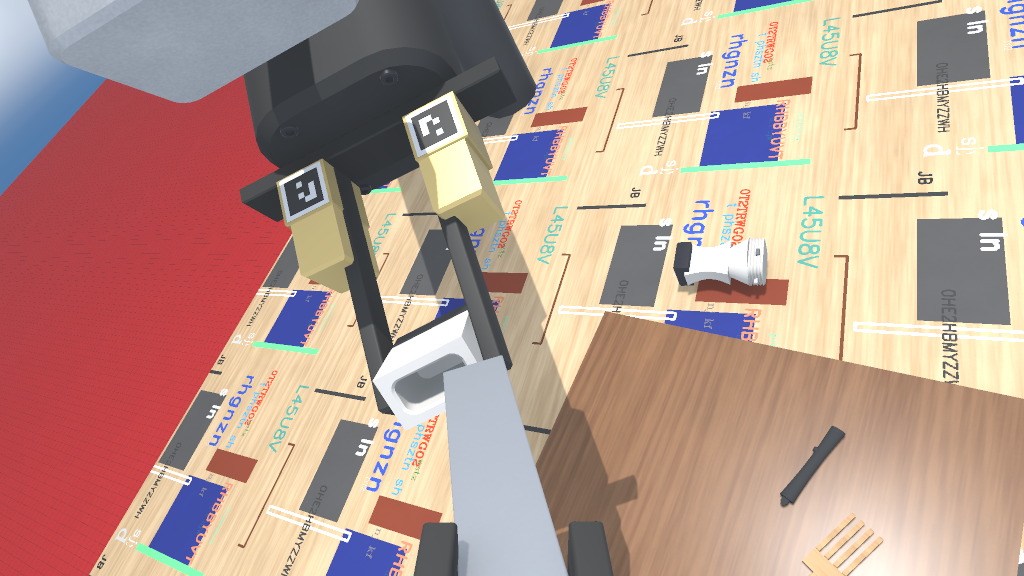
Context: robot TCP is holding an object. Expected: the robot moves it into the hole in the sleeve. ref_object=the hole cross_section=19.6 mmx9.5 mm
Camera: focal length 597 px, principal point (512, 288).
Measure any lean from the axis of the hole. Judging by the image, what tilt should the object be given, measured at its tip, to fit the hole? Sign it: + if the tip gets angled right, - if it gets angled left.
10°

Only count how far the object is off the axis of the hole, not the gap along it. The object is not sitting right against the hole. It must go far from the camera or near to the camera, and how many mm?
Far from the camera, by 8.7 mm.

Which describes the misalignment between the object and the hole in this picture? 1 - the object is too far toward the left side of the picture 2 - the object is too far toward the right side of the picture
2

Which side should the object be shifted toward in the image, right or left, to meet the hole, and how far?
Left, 9.1 mm

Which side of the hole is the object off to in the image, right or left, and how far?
Right, 9.1 mm

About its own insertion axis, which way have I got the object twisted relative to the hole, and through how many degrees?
Clockwise, through 14 degrees.

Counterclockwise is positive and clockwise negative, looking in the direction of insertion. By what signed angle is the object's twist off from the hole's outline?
-14°
